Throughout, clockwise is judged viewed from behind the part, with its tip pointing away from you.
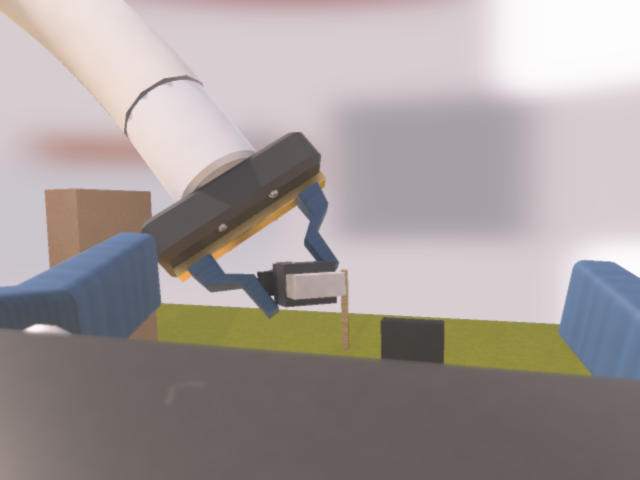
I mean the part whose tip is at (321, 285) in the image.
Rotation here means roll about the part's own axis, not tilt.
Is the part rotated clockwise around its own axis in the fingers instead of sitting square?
no

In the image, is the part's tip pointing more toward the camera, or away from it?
toward

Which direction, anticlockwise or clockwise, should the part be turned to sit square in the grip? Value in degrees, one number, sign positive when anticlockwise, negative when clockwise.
-32
